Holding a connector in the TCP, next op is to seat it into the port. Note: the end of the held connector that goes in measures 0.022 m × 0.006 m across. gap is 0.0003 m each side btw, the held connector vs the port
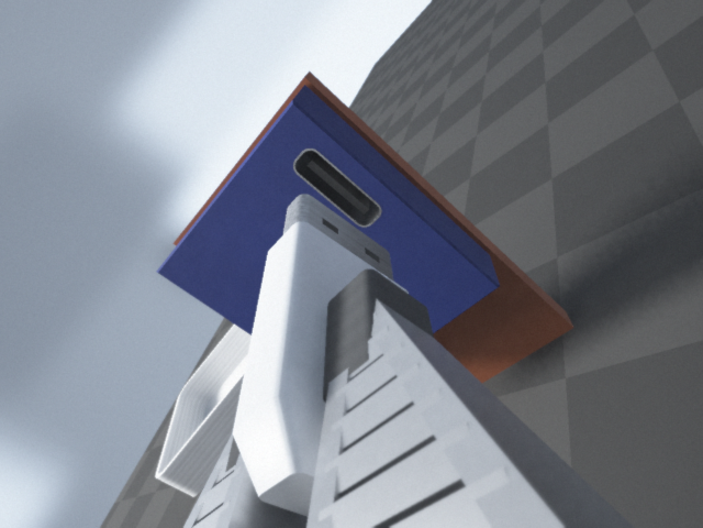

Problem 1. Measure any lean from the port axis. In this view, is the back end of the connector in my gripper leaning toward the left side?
No

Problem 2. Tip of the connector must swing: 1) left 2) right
2

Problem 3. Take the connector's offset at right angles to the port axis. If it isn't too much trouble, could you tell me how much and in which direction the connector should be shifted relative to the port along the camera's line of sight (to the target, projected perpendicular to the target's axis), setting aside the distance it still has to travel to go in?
1.7 mm away from the camera

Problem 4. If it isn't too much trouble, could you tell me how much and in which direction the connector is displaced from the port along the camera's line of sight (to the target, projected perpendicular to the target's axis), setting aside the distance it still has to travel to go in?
1.7 mm toward the camera

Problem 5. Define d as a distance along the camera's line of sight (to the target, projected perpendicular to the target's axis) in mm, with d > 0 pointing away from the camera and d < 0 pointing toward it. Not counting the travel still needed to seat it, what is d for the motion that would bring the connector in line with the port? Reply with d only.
1.7

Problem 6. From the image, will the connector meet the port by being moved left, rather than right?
Yes

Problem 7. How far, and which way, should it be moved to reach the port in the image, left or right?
2.5 mm left

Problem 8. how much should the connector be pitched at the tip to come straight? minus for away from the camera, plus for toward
-4°

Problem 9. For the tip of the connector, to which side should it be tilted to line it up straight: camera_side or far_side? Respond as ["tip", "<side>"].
["tip", "far_side"]
